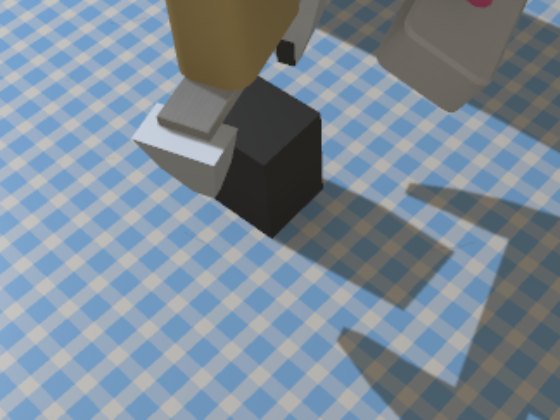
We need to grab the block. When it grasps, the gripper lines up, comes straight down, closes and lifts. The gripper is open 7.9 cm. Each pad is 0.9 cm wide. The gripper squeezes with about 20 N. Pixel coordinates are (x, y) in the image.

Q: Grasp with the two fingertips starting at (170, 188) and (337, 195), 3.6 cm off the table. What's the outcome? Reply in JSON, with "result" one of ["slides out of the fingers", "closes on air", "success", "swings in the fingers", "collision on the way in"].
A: {"result": "slides out of the fingers"}
